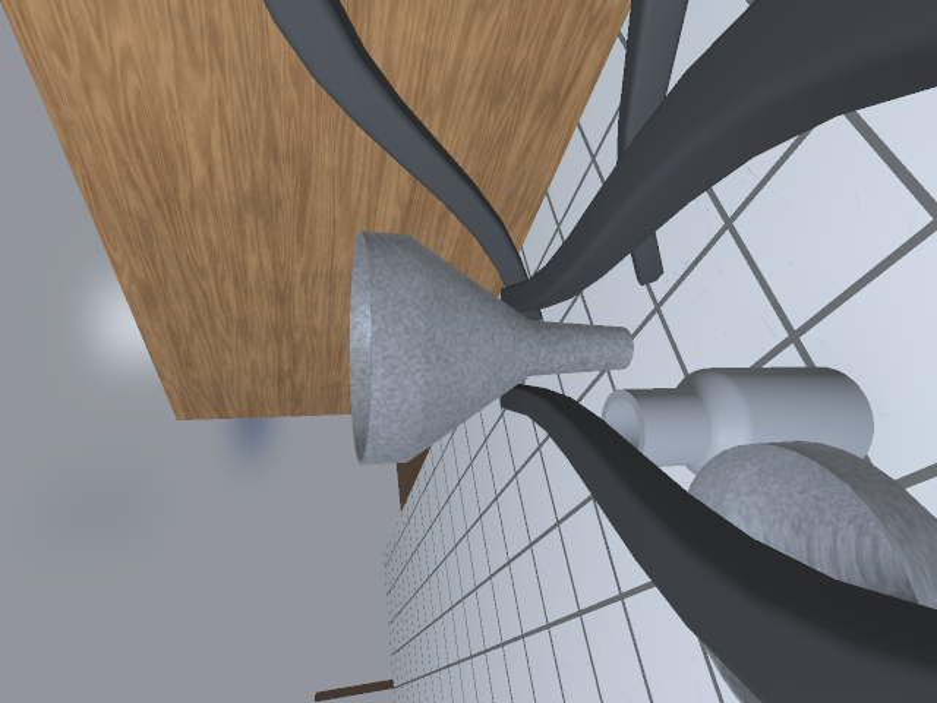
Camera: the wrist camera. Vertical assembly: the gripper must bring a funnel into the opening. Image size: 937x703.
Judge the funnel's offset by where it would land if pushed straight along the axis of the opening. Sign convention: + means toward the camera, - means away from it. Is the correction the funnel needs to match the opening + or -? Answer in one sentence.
The correction is -.
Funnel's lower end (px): (621, 348)
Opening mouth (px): (621, 428)
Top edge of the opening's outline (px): (620, 397)
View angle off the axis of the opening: 58 degrees
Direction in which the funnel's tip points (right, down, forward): [0.96, 0.00, 0.28]
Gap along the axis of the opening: 1 mm
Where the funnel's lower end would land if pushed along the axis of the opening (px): (623, 348)
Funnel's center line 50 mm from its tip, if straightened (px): (433, 348)
